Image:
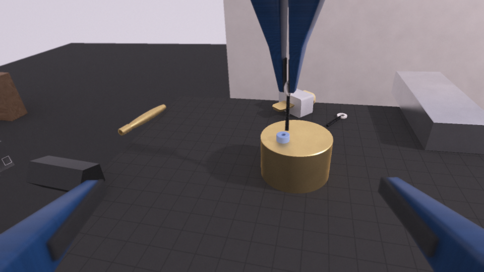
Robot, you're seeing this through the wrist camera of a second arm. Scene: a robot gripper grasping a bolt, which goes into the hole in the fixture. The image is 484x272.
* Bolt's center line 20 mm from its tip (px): (287, 108)
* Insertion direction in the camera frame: [0.05, 0.86, 0.51]
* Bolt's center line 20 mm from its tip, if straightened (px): (287, 110)
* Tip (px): (286, 130)

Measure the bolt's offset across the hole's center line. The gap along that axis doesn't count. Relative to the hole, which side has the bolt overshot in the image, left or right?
Right

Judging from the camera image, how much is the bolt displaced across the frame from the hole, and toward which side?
3.3 mm toward the right

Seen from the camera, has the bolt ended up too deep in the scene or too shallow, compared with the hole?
Too shallow
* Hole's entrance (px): (283, 134)

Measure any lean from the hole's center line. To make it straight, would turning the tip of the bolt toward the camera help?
No

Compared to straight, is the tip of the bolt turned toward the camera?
Yes
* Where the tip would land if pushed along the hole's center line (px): (286, 137)
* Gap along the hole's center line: 7.5 mm
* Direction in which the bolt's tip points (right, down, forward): [-0.02, 0.98, 0.18]
